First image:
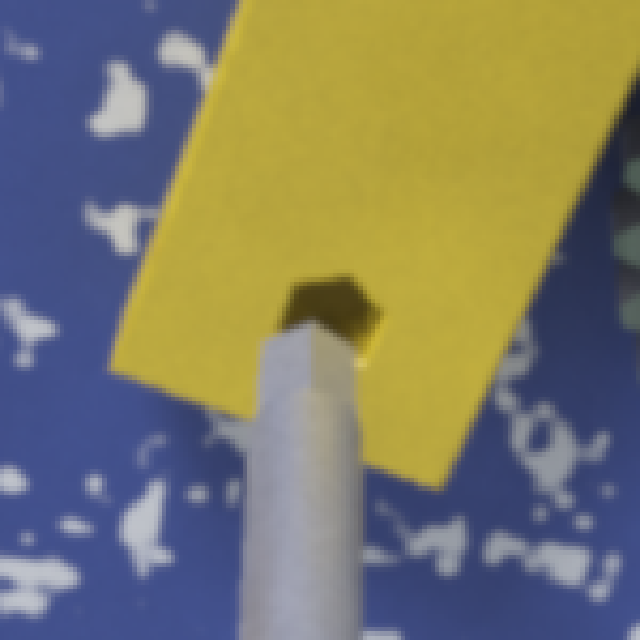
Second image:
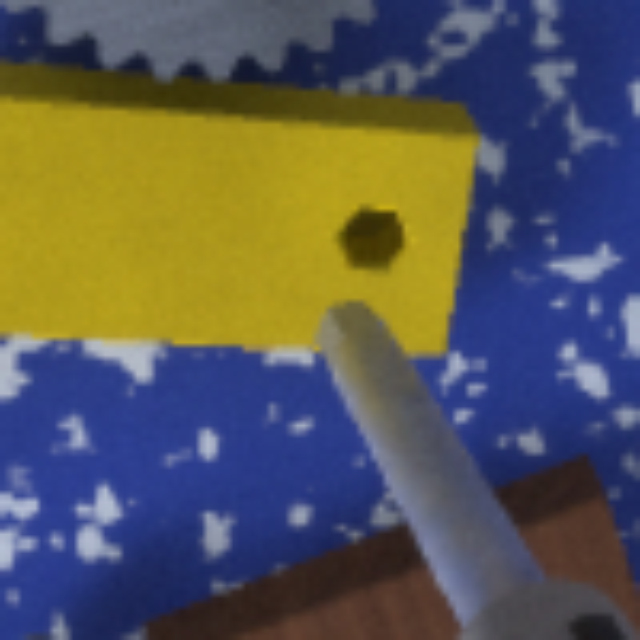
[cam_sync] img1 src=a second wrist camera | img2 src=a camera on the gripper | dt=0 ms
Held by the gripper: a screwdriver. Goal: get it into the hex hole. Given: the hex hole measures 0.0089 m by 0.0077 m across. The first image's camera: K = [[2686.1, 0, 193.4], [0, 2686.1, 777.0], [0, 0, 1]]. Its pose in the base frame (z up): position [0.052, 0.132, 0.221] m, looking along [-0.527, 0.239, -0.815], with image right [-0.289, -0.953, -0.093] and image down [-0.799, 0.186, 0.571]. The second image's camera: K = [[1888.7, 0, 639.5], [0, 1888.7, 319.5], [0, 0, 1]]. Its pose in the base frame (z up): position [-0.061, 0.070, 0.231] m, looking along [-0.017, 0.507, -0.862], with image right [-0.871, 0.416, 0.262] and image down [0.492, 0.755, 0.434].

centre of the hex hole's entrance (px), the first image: [330, 324]
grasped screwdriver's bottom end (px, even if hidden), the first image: [307, 365]
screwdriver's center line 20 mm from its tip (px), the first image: [304, 514]
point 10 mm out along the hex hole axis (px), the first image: [324, 377]
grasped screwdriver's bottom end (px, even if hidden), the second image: [348, 329]
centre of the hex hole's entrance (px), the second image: [374, 239]
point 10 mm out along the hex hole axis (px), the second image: [386, 272]
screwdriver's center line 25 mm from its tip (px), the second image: [399, 417]
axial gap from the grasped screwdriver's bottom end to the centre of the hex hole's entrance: 20.5 mm
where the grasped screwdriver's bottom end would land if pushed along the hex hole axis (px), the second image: [327, 257]
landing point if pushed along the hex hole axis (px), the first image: [321, 255]
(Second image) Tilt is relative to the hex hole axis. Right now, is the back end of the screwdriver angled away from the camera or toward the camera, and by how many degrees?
Toward the camera, 2 degrees
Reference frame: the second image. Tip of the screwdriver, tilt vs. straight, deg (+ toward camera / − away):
-2°
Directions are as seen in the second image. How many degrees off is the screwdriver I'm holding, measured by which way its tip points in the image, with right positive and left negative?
-6°
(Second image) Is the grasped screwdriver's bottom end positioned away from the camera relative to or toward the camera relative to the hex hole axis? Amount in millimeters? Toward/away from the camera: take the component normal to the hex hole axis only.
0.5 mm away
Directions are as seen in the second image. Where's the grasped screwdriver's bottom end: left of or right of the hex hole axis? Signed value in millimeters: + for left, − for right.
6.2
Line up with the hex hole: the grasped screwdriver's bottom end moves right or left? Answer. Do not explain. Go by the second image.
right
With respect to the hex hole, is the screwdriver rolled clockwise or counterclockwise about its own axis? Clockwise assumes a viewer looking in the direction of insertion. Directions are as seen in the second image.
counterclockwise
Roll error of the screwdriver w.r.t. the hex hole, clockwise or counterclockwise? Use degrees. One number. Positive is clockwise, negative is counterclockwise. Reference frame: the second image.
-15
